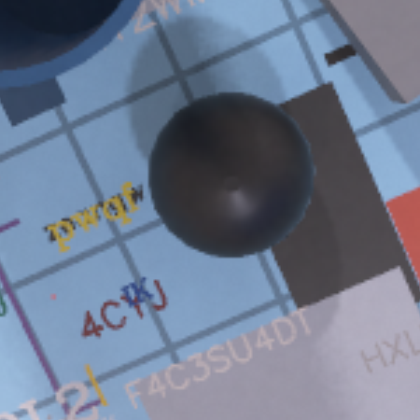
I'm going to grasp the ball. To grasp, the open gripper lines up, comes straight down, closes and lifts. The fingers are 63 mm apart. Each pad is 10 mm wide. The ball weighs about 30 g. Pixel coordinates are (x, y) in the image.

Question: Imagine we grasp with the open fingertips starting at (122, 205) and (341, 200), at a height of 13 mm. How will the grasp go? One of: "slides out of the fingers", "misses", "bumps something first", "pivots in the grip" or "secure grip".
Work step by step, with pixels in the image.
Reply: Way in: clear.
The fingers overlap it by 32 mm from their tips.
Width at the pads: 45 mm
Once gripped, the pads press on it about 10° from head-on.
Weight: about 30 g
Center of mass: (231, 175), 9 mm horizontally from the middle of where it's gripped
The pads can hold that.
Answer: secure grip
